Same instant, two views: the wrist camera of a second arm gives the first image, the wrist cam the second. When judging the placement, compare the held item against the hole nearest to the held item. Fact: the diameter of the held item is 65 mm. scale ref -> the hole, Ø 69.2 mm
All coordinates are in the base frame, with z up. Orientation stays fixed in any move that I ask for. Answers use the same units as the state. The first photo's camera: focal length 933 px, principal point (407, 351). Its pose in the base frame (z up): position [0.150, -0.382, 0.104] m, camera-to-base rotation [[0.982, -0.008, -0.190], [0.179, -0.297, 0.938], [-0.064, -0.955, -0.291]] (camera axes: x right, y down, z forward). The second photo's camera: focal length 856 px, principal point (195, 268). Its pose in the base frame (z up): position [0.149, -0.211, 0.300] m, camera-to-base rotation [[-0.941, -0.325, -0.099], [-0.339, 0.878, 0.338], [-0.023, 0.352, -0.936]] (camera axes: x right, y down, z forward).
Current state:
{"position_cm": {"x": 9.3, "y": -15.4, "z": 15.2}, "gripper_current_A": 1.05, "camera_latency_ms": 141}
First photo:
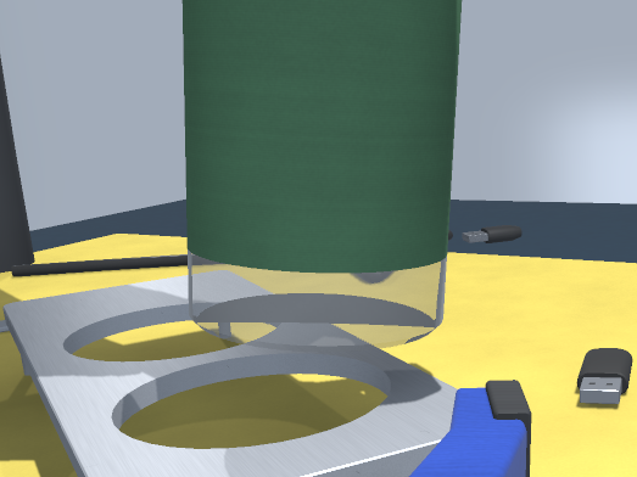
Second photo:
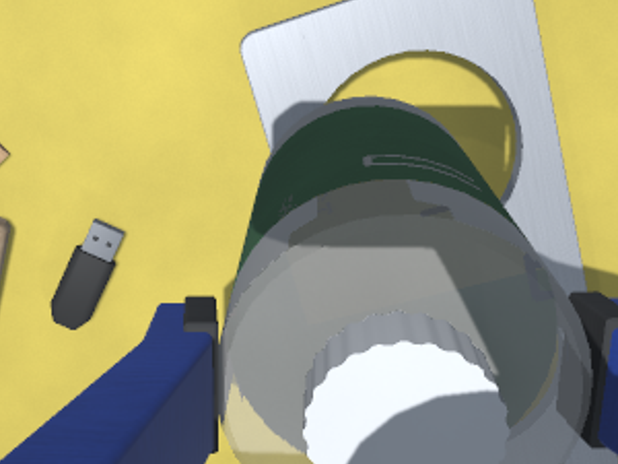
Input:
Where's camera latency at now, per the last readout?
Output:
141 ms
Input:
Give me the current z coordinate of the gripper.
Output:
15.2
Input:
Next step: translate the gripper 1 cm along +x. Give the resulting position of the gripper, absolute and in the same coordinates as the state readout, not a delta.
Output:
{"x": 10.3, "y": -15.4, "z": 15.2}
